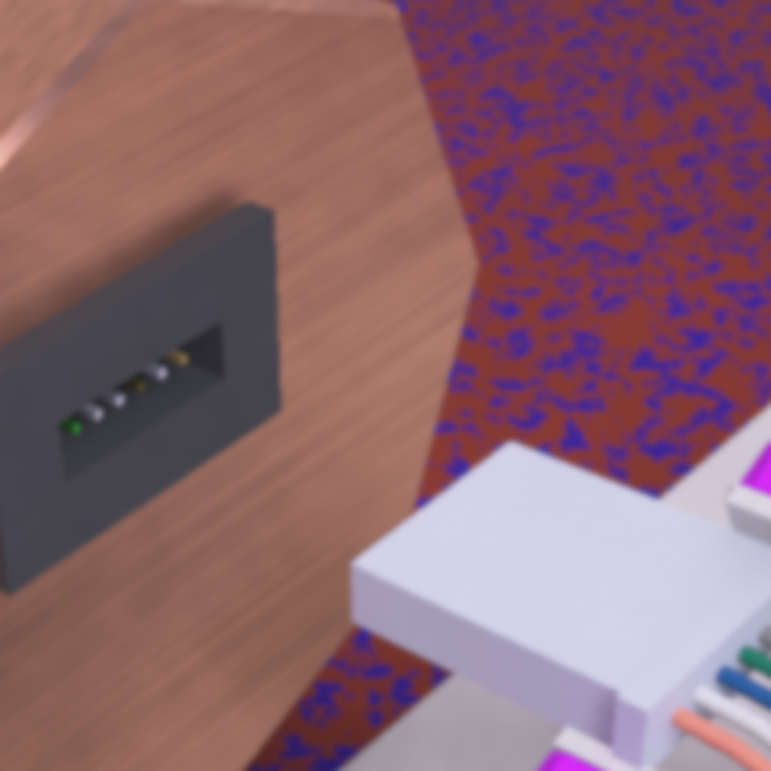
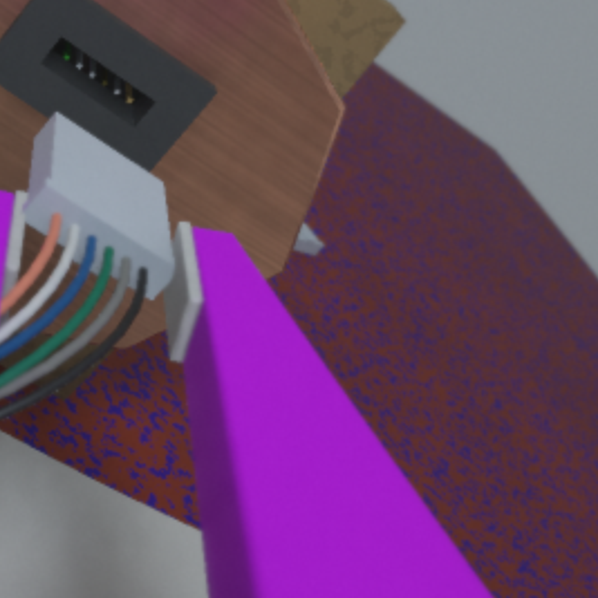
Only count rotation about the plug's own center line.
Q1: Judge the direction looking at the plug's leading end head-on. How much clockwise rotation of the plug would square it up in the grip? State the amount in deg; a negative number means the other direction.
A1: +24
